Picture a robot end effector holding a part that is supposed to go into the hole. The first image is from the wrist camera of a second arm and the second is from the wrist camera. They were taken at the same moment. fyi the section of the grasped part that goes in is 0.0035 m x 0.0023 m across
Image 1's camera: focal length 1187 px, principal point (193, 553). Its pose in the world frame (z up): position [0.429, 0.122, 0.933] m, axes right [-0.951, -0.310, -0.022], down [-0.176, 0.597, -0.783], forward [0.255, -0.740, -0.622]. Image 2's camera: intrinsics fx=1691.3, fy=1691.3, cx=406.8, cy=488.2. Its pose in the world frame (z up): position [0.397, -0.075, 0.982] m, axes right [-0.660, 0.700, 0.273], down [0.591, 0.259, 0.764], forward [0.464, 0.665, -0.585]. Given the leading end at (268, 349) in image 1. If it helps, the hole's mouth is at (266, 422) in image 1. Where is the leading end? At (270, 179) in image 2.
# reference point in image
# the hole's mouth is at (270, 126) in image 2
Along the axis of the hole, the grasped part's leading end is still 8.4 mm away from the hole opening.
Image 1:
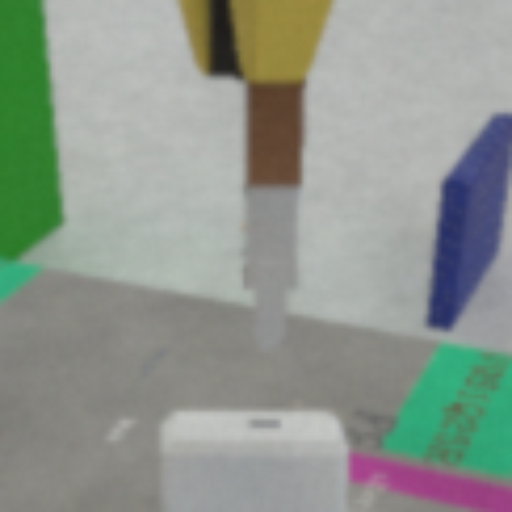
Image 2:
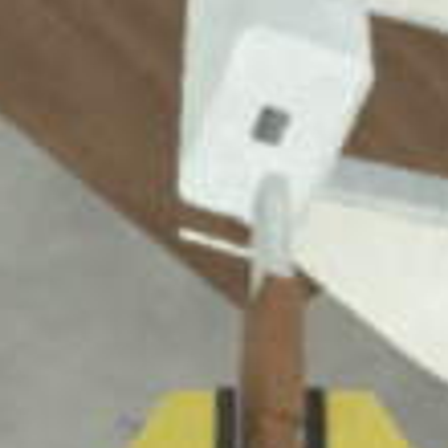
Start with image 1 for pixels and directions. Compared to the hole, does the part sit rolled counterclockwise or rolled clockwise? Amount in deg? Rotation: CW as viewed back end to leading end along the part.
Can't tell exactly from this view: probably between 5° clockwise and 24° counterclockwise. A closer look or another angle would help.

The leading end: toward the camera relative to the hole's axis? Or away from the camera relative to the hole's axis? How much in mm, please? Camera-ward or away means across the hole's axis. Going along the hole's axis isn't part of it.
away, 0.1 mm

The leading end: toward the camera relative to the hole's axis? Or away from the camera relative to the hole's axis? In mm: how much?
away, 0.1 mm

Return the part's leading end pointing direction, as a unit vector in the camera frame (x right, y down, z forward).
[0.00, 0.91, 0.41]

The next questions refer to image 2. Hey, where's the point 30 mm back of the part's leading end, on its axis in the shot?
(272, 407)

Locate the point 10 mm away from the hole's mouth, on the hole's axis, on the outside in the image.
(271, 190)

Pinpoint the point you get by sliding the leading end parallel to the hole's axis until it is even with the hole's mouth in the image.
(270, 125)

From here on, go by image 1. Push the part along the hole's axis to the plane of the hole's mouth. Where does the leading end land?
(266, 422)
